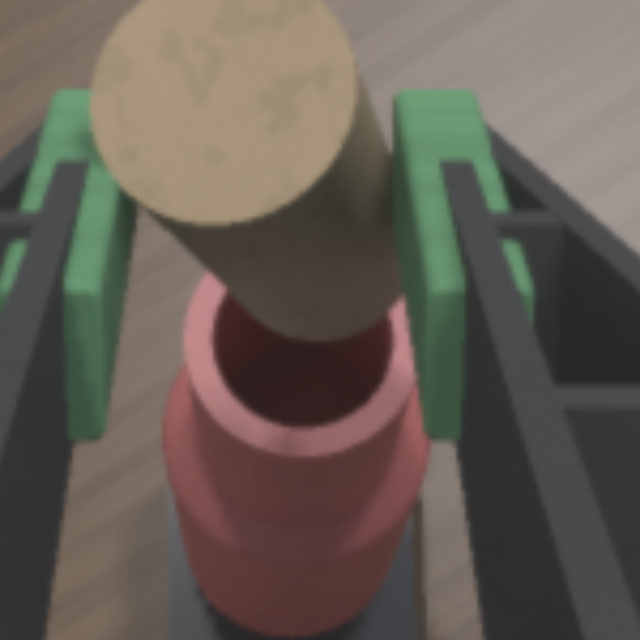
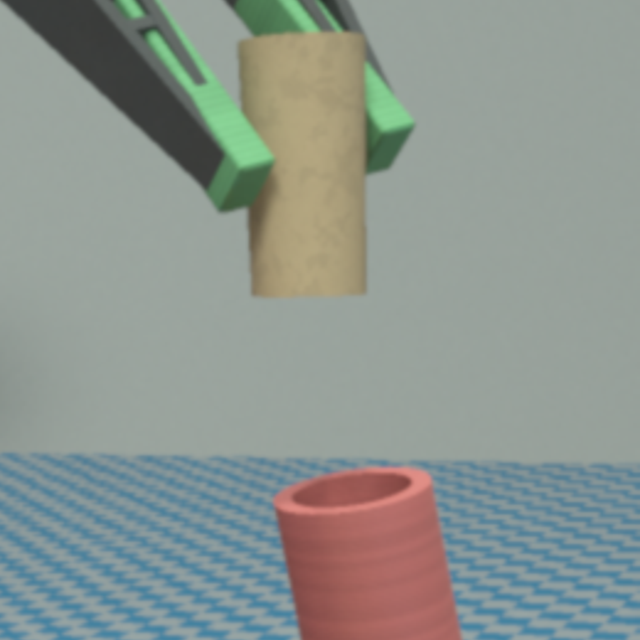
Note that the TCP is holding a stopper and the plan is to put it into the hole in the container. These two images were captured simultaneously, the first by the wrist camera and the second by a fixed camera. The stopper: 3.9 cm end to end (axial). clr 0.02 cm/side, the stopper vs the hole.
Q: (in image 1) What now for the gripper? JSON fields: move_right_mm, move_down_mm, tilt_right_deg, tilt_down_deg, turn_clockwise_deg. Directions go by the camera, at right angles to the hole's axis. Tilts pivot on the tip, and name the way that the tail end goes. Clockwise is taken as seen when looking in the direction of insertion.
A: {"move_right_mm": -1.1, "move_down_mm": 0.4, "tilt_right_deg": 12, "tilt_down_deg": -1, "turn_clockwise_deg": 0}
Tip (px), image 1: (321, 245)
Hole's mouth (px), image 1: (302, 338)
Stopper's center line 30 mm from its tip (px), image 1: (248, 133)
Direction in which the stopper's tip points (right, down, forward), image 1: [0.20, 0.31, 0.93]
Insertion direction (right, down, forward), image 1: [0.00, 0.33, 0.95]
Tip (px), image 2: (308, 295)
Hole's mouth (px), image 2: (351, 489)
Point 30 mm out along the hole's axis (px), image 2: (313, 298)
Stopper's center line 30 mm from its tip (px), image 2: (302, 96)
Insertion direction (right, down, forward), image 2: [0.21, 0.98, 0.08]
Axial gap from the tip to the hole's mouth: 30.8 mm
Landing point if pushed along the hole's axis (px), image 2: (347, 492)
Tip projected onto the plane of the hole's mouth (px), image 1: (313, 335)
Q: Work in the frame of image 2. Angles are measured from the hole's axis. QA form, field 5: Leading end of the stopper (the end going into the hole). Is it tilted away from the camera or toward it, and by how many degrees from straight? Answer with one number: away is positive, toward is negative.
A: -8°
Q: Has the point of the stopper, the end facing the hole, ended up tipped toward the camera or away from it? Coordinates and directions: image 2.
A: Toward the camera
